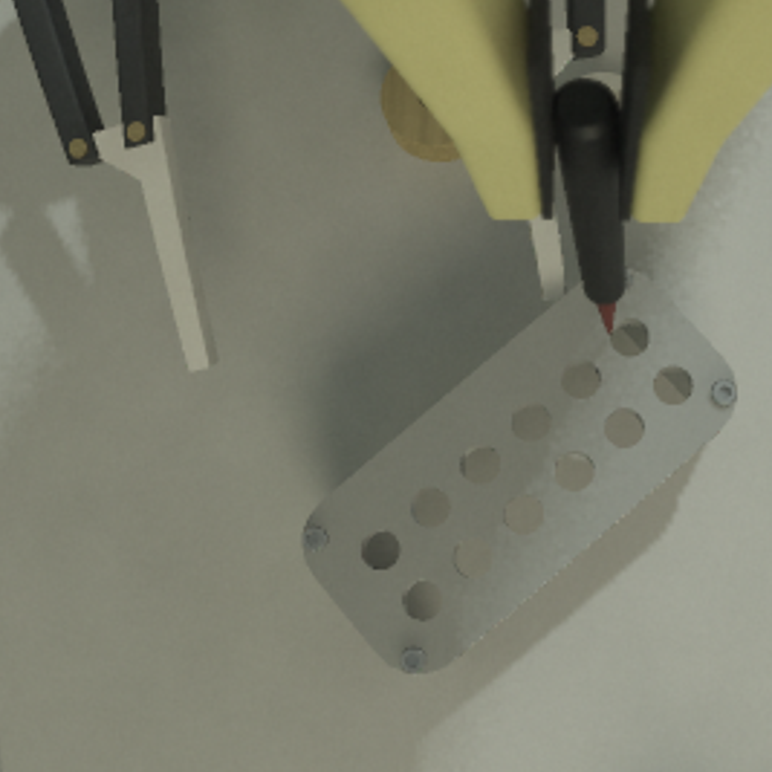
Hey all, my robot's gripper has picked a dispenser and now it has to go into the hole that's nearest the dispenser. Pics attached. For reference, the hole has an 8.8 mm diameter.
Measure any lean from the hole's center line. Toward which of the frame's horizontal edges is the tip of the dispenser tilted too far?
Toward the top edge
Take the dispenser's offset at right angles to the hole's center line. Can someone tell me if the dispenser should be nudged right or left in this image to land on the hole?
It should be nudged right.
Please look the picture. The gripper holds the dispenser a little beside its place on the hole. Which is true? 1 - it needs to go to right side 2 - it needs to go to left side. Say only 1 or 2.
1
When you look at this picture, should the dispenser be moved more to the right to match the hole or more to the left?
right
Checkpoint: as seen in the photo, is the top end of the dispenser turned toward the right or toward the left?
left
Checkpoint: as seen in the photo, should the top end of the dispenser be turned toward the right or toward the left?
right
